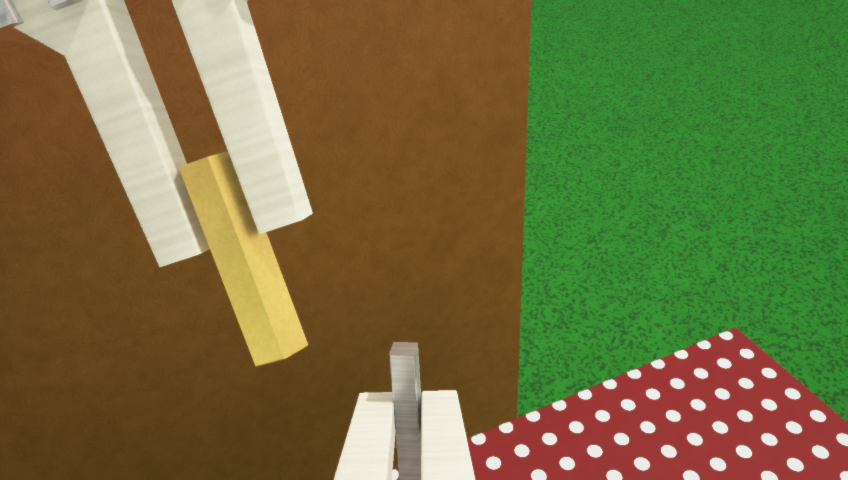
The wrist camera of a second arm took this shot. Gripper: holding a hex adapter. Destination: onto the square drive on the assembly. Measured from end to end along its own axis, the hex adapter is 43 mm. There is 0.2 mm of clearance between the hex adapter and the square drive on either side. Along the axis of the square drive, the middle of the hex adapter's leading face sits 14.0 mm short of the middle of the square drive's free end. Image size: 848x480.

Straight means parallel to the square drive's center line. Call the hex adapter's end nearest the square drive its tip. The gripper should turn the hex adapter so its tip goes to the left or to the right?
So the tip goes to the left.
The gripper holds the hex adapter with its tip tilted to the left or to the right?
The tip is tilted to the right.
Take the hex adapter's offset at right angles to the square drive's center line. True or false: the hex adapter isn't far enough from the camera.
True
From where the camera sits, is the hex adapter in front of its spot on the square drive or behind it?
in front
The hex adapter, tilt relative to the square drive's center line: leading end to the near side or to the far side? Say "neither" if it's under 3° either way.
near side
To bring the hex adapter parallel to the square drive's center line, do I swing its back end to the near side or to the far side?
near side
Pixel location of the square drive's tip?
[403, 348]
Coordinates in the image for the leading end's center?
[280, 353]
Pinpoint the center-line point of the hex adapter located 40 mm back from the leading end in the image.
[212, 172]
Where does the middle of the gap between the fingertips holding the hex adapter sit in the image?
[237, 239]
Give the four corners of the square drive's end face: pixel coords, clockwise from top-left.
[393, 341], [418, 342], [414, 355], [388, 355]
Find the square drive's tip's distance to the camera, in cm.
17.4 cm
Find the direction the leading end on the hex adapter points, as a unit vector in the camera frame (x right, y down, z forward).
[0.32, 0.94, 0.14]
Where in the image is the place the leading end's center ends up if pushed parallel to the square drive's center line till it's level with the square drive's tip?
[288, 408]
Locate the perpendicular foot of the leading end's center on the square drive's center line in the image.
[400, 298]
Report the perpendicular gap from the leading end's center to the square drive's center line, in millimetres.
33.7 mm
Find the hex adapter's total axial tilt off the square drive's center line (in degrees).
20.2°
